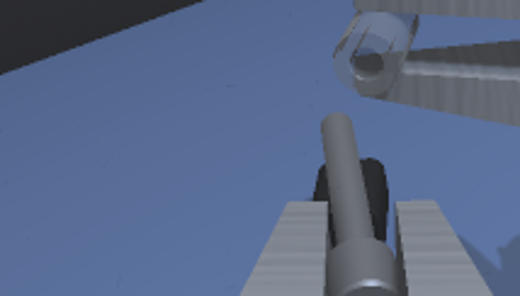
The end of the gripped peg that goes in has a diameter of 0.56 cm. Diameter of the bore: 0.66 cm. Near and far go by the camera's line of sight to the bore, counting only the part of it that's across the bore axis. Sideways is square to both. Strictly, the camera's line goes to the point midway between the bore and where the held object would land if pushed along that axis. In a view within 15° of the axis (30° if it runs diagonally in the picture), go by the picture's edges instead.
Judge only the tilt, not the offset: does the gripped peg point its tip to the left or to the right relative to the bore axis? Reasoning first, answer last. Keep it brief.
Tip at (336, 124)
30 mm back along its center line: (354, 234)
If it were straight, that would be at (287, 223)
The difference has a component of 65.6 px to the right
At about 6.85 px/mm, that's 65.6 / 6.85 = 9.6 mm
Its rear end leans asin(9.6 / 30) = 19° that way, so its tip points to the left
Answer: Left
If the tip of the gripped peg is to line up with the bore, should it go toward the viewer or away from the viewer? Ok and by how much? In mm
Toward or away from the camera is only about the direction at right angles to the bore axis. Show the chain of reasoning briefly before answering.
Tip at (336, 124), bore at (365, 64)
Gap along the axis ≈ 22.3 mm
Pushed straight in, it lands at (363, 69)
Its miss has a component of 5.5 px away from the viewer
Scale that way ≈ 4.53 px/mm
Offset = 5.5 / 4.53 = 1.2 mm
Answer: Toward, 1.2 mm
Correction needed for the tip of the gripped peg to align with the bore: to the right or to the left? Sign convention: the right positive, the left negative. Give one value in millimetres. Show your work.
Tip at (336, 124), bore at (365, 64)
Gap along the axis ≈ 22.3 mm
Pushed straight in, it lands at (363, 69)
Its miss has a component of 0.1 px to the left
Scale that way ≈ 5.12 px/mm
Offset = 0.1 / 5.12 = 0.0 mm
Answer: 0.0
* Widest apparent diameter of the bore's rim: 34 px
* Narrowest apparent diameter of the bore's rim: 30 px
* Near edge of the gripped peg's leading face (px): (340, 113)
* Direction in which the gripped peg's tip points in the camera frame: [-0.11, -0.34, 0.93]
